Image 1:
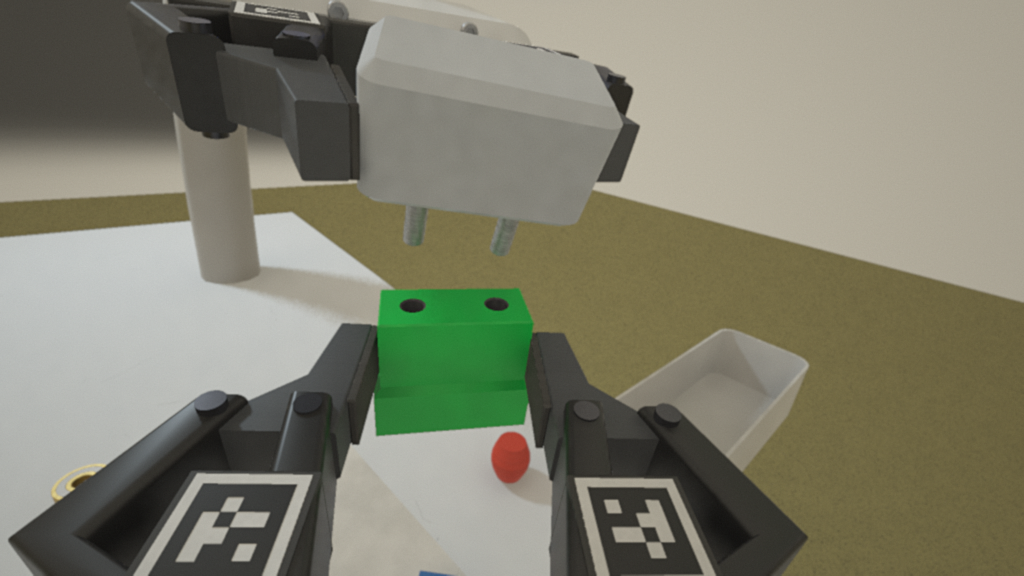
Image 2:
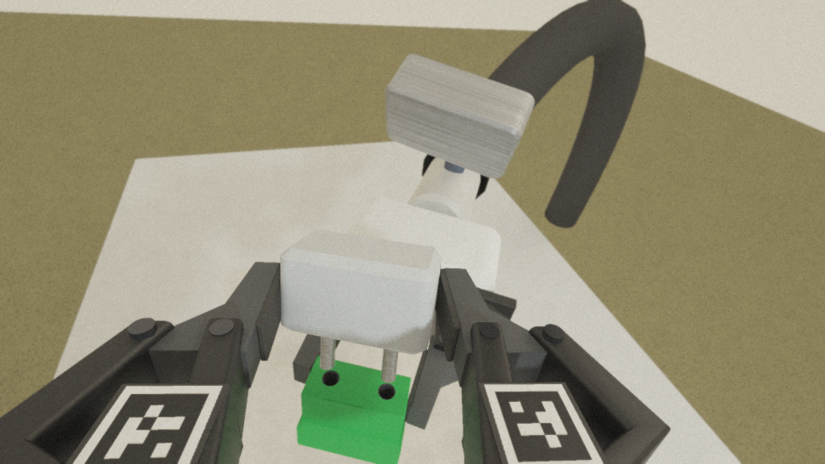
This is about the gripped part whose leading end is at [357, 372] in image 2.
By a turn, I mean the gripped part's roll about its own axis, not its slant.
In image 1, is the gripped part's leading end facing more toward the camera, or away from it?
Away

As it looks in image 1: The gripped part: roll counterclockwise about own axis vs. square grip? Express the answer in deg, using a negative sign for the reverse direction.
-16

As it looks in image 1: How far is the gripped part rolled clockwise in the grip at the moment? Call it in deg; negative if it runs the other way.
16

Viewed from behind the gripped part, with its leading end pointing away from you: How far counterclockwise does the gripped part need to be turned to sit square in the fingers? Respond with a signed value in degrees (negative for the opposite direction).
16
